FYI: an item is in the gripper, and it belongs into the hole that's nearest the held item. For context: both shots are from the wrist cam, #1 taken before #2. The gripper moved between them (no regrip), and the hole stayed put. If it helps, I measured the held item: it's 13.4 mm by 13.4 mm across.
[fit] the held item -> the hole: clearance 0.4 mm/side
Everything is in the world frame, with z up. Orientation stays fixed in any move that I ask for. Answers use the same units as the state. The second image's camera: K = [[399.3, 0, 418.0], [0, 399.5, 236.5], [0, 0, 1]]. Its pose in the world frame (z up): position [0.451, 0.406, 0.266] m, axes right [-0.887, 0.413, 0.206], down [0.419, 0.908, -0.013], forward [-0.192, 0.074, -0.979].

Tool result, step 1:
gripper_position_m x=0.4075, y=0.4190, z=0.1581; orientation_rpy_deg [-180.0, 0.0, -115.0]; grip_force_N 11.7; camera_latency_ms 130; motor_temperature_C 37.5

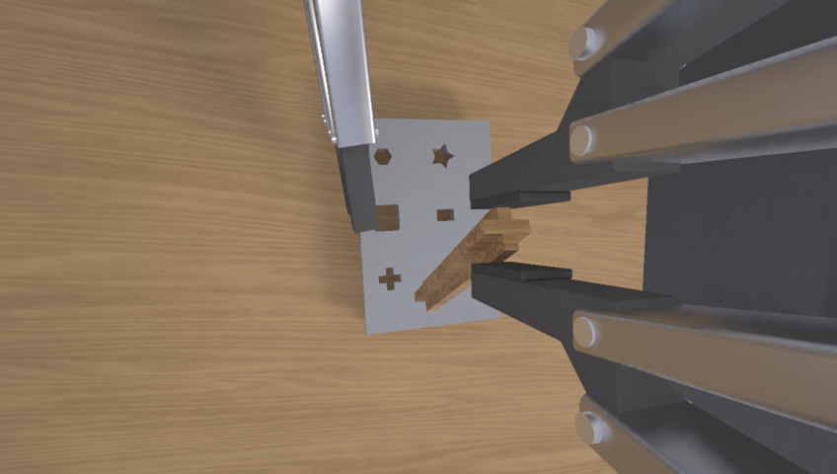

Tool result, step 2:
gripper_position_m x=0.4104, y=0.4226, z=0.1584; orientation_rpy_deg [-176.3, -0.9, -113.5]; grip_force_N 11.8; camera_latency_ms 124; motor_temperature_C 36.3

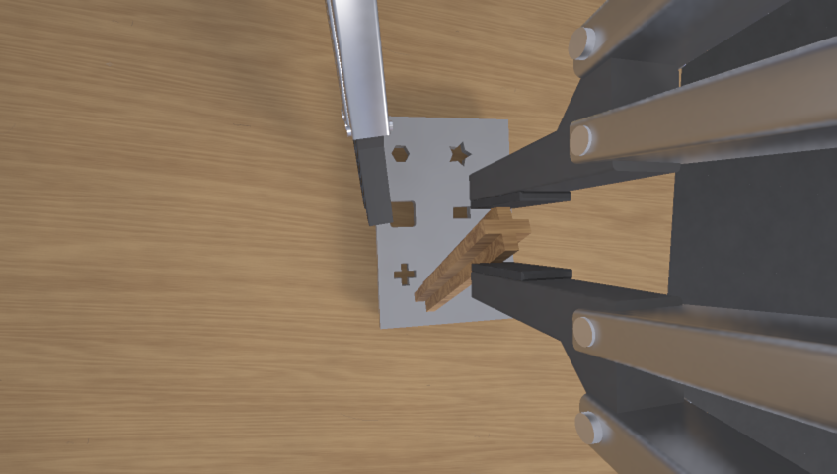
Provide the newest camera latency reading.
124 ms

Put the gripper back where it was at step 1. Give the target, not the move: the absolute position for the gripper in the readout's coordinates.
x=0.4075, y=0.4190, z=0.1581
